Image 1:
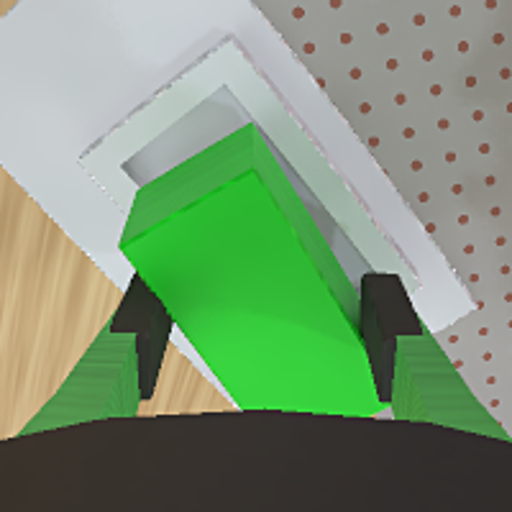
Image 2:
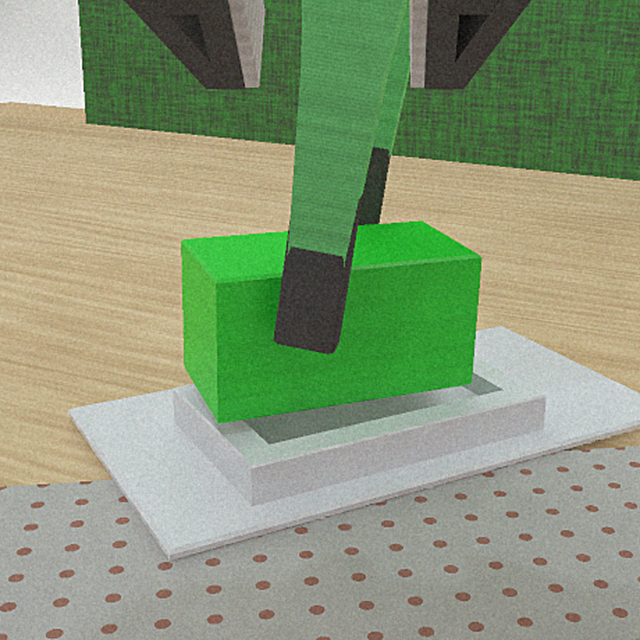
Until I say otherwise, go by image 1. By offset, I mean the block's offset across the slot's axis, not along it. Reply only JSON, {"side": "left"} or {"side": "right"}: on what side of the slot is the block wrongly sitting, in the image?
{"side": "right"}
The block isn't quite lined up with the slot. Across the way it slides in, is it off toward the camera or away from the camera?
away
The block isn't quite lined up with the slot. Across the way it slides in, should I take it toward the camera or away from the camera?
toward
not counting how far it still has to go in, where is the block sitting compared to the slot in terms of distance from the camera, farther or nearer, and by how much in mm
farther, 7.0 mm
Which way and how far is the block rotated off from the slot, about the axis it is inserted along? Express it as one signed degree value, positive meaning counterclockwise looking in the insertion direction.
-7°
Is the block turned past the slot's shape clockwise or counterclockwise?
clockwise
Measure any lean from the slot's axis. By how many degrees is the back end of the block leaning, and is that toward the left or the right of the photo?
2°, toward the right.
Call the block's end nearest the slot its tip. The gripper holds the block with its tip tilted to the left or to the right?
The tip is tilted to the left.
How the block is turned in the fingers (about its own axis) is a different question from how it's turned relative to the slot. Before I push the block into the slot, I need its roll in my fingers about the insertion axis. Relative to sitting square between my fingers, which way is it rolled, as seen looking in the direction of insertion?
Counterclockwise
